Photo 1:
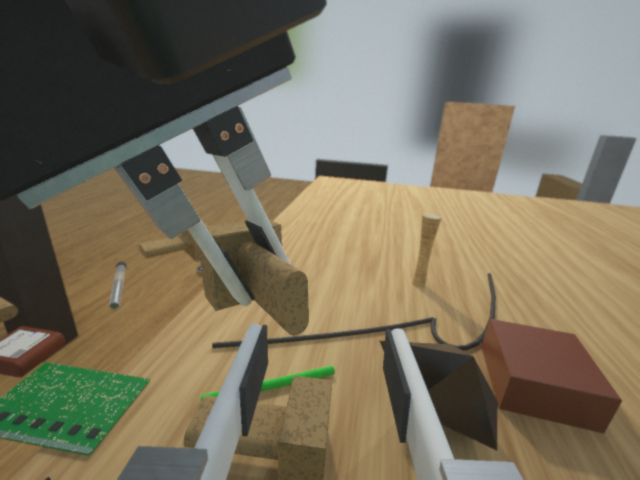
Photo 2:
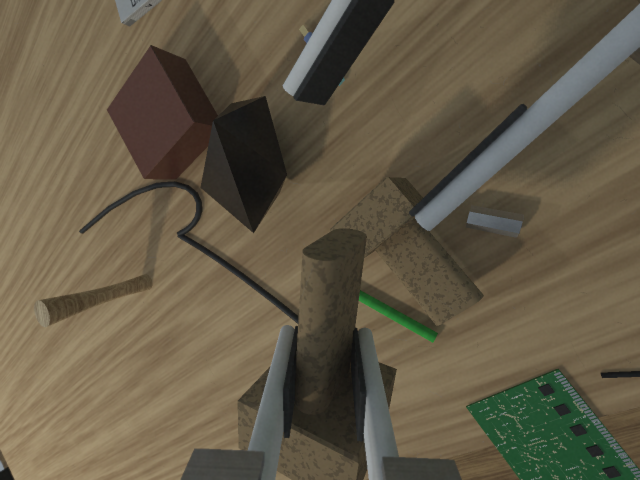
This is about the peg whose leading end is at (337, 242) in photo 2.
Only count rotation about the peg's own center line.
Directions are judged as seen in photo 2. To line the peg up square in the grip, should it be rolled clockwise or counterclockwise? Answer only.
Counterclockwise
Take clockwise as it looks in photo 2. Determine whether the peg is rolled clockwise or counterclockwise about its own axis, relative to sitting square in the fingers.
Clockwise
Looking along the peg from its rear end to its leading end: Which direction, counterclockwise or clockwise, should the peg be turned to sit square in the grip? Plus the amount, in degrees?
24.7° clockwise
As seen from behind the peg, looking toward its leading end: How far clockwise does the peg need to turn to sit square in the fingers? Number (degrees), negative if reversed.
24.7
